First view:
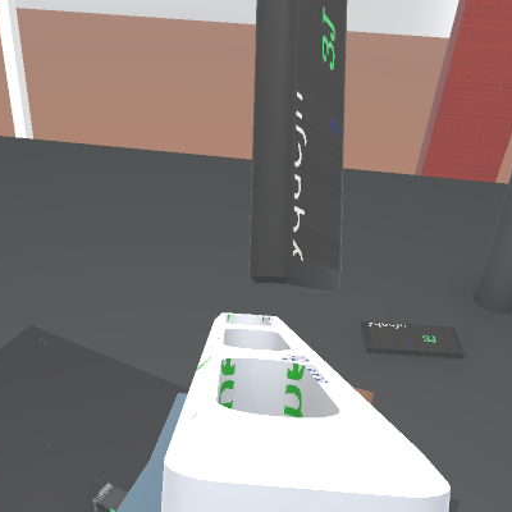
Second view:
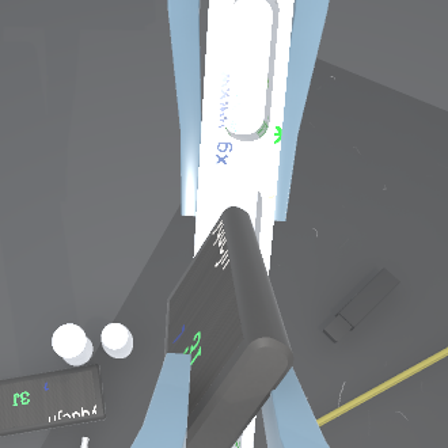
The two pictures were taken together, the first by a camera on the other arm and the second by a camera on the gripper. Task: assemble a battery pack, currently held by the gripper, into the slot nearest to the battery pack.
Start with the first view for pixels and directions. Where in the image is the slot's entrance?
(254, 337)

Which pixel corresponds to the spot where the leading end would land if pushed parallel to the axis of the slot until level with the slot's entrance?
(294, 340)

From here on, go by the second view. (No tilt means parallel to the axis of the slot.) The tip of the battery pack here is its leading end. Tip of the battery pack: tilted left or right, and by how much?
Left by 2°

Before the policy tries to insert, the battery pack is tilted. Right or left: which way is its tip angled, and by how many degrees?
Left, 2 degrees

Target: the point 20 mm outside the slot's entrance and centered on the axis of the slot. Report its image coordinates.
(239, 271)

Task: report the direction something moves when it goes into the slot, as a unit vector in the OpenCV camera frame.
[0.12, -0.26, 0.96]

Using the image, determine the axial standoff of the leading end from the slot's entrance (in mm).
11 mm

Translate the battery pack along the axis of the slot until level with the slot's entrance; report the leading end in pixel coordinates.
(207, 250)

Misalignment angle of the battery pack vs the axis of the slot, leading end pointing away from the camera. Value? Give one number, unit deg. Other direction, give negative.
-5

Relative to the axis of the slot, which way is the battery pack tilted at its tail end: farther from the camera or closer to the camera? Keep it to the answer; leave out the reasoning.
farther

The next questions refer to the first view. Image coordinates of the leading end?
(298, 288)

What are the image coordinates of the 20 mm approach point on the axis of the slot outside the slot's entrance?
(260, 243)

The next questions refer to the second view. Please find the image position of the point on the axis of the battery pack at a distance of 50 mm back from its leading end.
(215, 344)

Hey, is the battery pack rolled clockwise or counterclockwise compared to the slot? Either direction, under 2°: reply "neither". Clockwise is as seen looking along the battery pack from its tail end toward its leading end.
clockwise

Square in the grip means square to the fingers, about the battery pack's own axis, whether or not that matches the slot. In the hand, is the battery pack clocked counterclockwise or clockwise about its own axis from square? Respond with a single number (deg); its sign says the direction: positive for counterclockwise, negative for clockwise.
-28

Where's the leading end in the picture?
(207, 261)

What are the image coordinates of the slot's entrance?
(236, 251)

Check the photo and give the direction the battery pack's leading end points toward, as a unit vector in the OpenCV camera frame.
[0.08, -0.33, 0.94]

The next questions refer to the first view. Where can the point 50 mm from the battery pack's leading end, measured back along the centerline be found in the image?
(304, 54)
